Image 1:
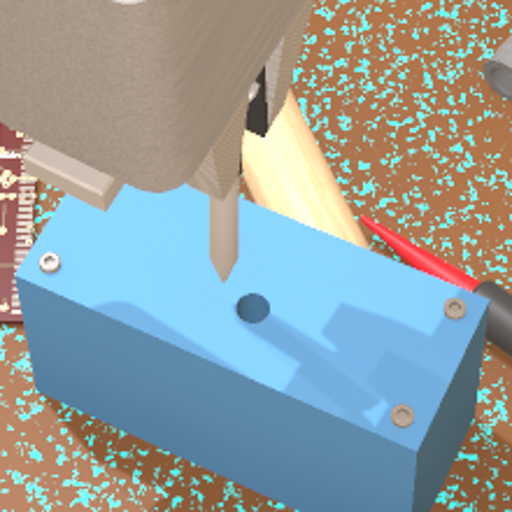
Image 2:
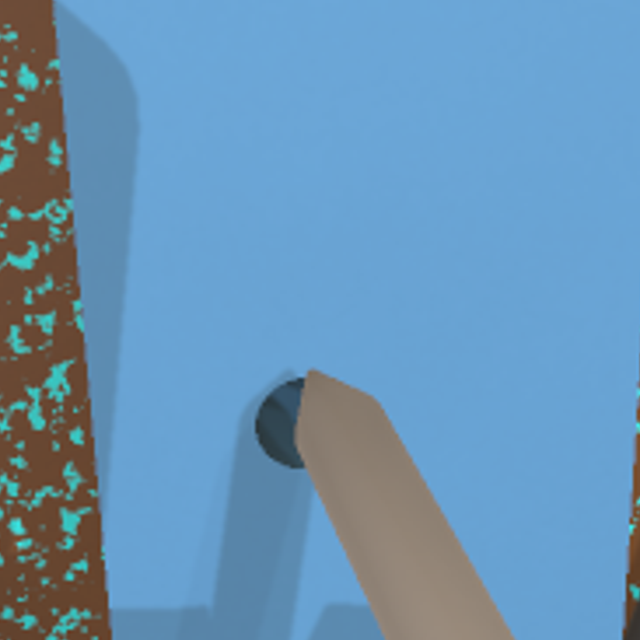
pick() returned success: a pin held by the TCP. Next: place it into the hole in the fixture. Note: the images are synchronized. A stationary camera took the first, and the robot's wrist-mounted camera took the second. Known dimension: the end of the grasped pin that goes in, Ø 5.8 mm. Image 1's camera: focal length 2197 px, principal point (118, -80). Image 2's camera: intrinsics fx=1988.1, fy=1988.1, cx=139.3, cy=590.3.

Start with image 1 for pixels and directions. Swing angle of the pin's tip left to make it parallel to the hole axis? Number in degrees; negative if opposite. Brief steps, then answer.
Tip at (223, 281)
20 mm back along its center line: (224, 221)
If it were straight, that would be at (221, 228)
The difference has a component of 3.2 px right
At about 5.06 px/mm, that's 3.2 / 5.06 = 0.6 mm
Its rear end leans asin(0.6 / 20) = 2° that way, so its tip points left
So: -2

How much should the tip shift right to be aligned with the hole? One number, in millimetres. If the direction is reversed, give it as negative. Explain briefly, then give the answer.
Tip at (223, 281), hole at (253, 308)
Gap along the axis ≈ 6.1 mm
Pushed straight in, it lands at (224, 296)
Its miss has a component of 28.0 px left
Scale that way ≈ 4.85 px/mm
Offset = 28.0 / 4.85 = 5.8 mm
So: 5.8

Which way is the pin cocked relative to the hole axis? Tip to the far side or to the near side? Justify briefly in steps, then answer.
If it were straight, the pin would be seen about 31° from end-on
It's seen about 35° from end-on
Its rear end leans 35 - 31 = 4° to the far side, so its tip points to the near side
So: Near side

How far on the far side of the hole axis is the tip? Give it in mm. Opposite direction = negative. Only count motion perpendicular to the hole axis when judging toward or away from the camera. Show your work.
Image 1: tip at (223, 281), hole at (253, 308)
Image 2: tip at (312, 375), hole at (306, 423)
Let g be the gap along the axis, d the offset away from image 1's camera, and s the offset to the right in image 1
s ≈ -5.8 mm
In image 1 it looks 5.5 mm out along the axis: 0.5 g + 0.87 d + 0.01 s = 5.5
In image 2 it looks -2.9 mm out along the axis: 0.45 g - 0.25 d + 0.86 s = -2.9
Solving: g = 6.2 mm, d = 2.8 mm
So: 2.8
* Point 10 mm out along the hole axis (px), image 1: (252, 283)
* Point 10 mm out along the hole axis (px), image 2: (323, 491)
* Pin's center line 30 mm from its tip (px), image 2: (431, 605)
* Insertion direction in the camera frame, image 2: [-0.04, -0.51, 0.86]
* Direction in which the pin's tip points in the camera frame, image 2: [-0.13, -0.49, 0.86]
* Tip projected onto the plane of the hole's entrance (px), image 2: (301, 337)
